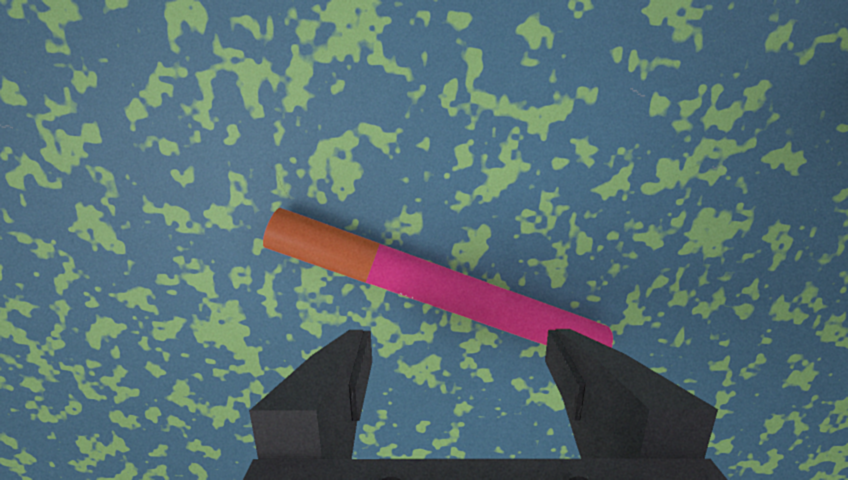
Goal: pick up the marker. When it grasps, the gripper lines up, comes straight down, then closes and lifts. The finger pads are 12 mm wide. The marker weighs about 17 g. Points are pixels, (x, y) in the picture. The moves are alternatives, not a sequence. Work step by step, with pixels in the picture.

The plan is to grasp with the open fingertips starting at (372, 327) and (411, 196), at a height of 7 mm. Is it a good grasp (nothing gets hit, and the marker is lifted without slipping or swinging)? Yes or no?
Way in: clear.
The fingers overlap it by 9 mm from their tips.
Width at the pads: 16 mm
Once gripped, the pads press on it head-on.
Weight: about 17 g
Center of mass: (443, 288), 22 mm horizontally from the middle of where it's gripped
The pads can hold that.
Answer: Yes

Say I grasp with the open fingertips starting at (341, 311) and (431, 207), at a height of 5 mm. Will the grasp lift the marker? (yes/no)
Way in: clear.
The fingers overlap it by 11 mm from their tips.
Width at the pads: 20 mm
Once gripped, the pads press on it head-on.
Weight: about 17 g
Center of mass: (443, 288), 27 mm horizontally from the middle of where it's gripped
The pads can hold that.
Answer: yes

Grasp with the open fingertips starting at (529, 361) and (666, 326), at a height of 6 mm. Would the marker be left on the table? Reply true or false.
Way in: clear.
The fingers overlap it by 10 mm from their tips.
They meet a corner or a slope.
That's too steep for friction to hold.
Answer: true

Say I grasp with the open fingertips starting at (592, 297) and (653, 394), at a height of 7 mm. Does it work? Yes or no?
Way in: clear.
The fingers overlap it by 9 mm from their tips.
They only catch its edge, so the first finger pushes it aside.
Answer: No

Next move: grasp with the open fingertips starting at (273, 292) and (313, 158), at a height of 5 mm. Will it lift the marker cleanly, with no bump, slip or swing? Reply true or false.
Way in: clear.
The fingers overlap it by 11 mm from their tips.
Width at the pads: 15 mm
Once gripped, the pads press on it head-on.
Weight: about 17 g
Center of mass: (443, 288), 63 mm horizontally from the middle of where it's gripped
The pads can hold that.
Answer: true

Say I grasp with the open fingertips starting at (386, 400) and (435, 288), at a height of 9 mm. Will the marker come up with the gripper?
Way in: a finger hits the marker at (451, 299).
Answer: No

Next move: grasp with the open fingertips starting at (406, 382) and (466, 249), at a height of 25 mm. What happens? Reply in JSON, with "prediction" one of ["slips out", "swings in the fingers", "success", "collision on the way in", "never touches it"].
Way in: clear.
Between the pads: nothing. They close 9 mm short of it.
Answer: {"prediction": "never touches it"}

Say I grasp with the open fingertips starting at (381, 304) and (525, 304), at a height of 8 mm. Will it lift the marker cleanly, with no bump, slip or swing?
Way in: a finger hits the marker at (530, 326).
Answer: No
